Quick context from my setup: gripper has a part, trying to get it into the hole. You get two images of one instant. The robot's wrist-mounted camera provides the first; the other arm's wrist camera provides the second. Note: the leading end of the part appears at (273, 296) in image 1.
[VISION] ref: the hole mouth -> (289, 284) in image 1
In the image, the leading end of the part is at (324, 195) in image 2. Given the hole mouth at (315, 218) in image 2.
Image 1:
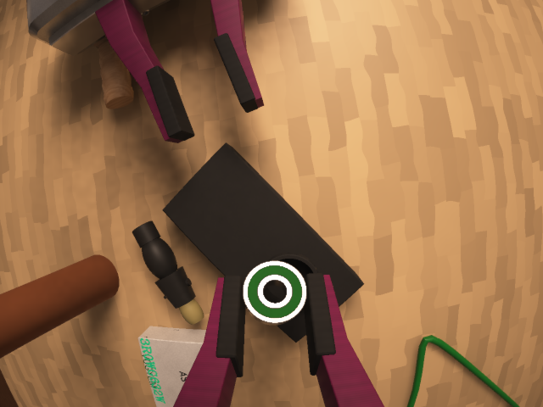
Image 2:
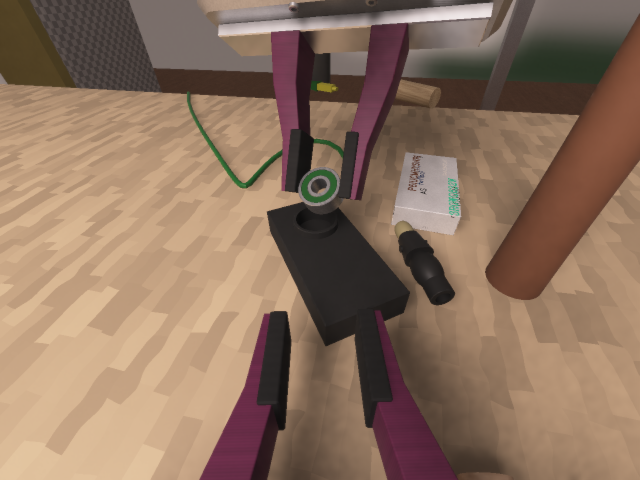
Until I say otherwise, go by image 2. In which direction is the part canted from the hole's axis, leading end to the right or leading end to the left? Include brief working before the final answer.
Leading end at (324, 195)
10 mm back along its center line: (318, 185)
If it were straight, that would be at (323, 178)
The difference has a component of 5.6 px to the left
At about 2.0 px/mm, that's 5.6 / 2.0 = 2.8 mm
Its tail end leans asin(2.8 / 10) = 16° that way, so its leading end points to the right
So: Right
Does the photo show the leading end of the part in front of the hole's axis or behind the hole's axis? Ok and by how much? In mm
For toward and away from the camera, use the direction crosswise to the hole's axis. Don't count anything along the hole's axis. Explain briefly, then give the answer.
Image 2: leading end at (324, 195), hole at (315, 218)
Image 1: leading end at (273, 296), hole at (289, 284)
Let g be the gap along the axis, d the offset away from image 2's camera, and s the offset to the right in image 2
s ≈ 5.0 mm
In image 2 it looks 11.9 mm out along the axis: 0.79 g + 0.61 d - 0.01 s = 11.9
In image 1 it looks 4.7 mm out along the axis: 0.32 g + 0.88 d + 0.35 s = 4.7
Solving: g = 17.4 mm, d = -3.0 mm
So: 3.0 mm in front
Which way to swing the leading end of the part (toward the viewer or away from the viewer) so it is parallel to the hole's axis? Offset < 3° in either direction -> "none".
Toward
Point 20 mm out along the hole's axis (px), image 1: (288, 301)
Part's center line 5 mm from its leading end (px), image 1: (274, 293)
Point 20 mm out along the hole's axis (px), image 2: (314, 188)
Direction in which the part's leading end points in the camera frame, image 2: [0.29, 0.33, 0.90]
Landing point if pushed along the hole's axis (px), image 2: (324, 221)
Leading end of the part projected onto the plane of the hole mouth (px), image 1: (275, 281)
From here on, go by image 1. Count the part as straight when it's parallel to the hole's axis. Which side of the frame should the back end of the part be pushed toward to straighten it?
Left
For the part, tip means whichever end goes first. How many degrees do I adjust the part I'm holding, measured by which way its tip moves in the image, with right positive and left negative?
3°
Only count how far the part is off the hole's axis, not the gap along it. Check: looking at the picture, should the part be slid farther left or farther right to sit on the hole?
Farther right
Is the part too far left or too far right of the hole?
left
